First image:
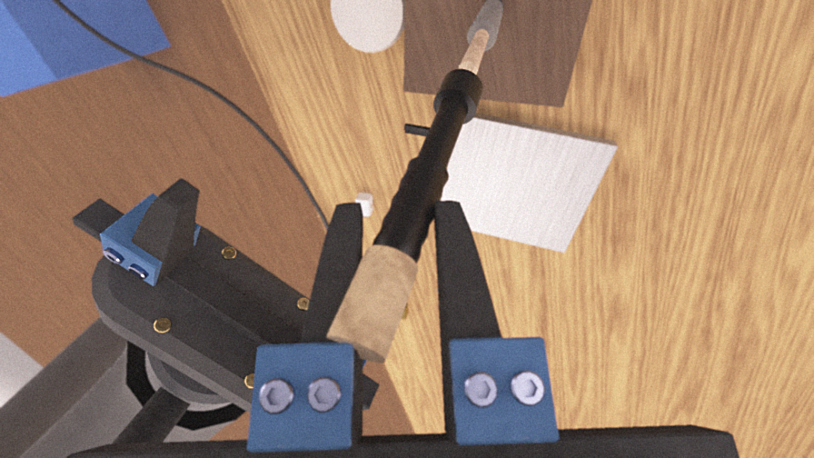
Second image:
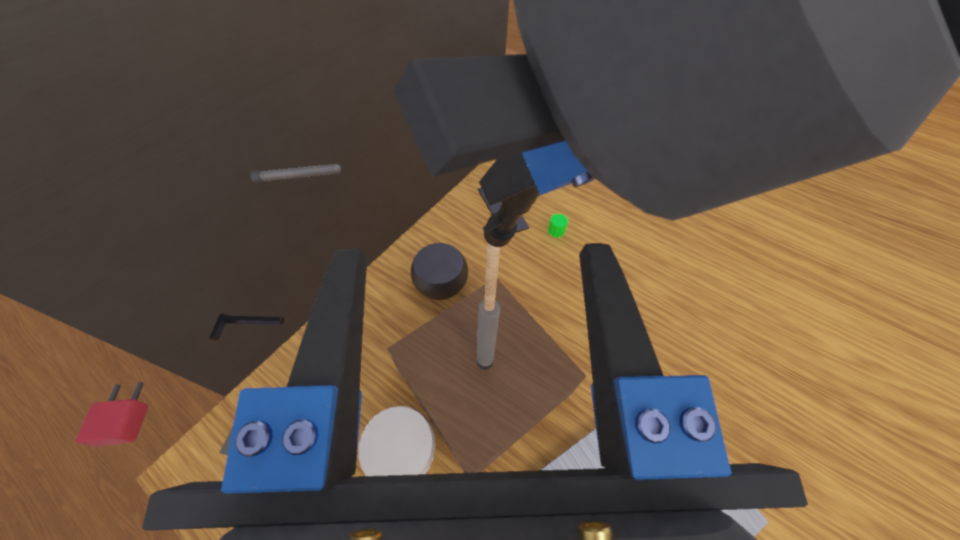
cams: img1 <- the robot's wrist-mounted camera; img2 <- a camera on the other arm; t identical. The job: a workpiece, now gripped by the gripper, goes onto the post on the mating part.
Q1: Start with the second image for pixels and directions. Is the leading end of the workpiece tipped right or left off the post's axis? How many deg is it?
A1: left, 9°

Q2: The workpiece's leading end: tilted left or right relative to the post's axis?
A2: left

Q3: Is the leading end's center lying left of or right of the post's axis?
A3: right

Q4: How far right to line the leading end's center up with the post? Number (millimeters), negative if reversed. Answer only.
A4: -1.2

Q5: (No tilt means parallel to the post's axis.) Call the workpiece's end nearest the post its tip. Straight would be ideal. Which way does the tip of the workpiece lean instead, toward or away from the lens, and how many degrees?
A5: Away from the lens, 19°

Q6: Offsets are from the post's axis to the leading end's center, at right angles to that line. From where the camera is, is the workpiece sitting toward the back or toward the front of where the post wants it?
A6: front

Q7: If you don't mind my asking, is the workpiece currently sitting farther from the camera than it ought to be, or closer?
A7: closer
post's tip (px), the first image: [466, 72]
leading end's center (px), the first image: [462, 87]
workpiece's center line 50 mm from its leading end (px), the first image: [408, 219]
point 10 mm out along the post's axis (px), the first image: [463, 81]
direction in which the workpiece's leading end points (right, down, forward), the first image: [0.33, -0.80, 0.51]
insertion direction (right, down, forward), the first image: [0.23, -0.58, 0.78]
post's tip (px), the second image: [494, 244]
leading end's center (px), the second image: [497, 233]
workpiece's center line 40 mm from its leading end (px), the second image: [520, 193]
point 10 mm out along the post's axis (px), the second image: [495, 230]
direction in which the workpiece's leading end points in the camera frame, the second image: [-0.14, 0.23, 0.96]
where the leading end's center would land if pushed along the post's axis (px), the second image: [496, 247]
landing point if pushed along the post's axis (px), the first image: [466, 78]
